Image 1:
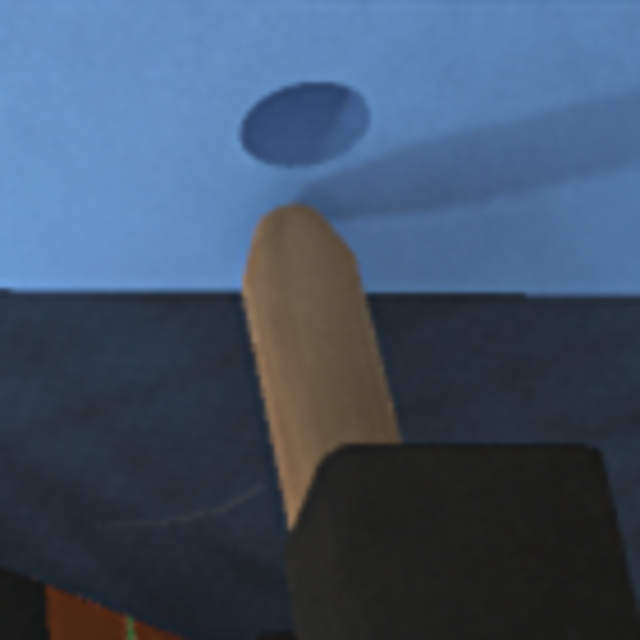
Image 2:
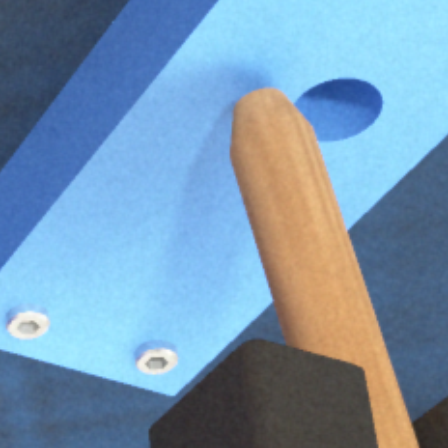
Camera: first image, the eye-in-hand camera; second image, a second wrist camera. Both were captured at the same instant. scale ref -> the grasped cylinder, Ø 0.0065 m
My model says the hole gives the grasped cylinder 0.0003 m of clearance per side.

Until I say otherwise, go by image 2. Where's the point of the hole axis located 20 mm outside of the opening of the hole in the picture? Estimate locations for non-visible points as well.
(372, 311)

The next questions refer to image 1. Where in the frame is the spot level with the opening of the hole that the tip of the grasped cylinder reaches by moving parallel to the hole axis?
(286, 207)

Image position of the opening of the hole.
(304, 125)

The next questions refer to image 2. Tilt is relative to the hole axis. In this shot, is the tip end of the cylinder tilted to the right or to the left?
It's tilted to the left.

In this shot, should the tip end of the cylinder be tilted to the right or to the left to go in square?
It should be tilted to the right.

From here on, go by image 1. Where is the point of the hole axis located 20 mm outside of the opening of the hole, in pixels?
(345, 419)

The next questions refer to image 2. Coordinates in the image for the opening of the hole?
(336, 110)

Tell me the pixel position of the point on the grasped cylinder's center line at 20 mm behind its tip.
(327, 319)

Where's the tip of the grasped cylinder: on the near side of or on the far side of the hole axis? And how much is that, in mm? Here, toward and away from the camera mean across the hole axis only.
near side, 4 mm

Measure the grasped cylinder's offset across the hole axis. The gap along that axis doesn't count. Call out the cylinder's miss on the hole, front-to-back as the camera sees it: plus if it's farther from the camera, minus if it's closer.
-4 mm

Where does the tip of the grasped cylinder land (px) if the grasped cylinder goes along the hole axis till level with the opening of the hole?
(256, 89)

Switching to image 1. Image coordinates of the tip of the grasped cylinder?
(289, 231)

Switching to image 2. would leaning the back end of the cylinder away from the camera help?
no

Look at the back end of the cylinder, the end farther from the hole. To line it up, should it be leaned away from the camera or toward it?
Toward it

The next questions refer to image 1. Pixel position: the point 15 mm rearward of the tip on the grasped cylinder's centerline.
(330, 414)

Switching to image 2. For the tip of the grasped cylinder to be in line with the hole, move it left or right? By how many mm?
right, 6 mm

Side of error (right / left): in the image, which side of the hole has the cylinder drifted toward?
Left

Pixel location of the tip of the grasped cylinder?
(259, 105)
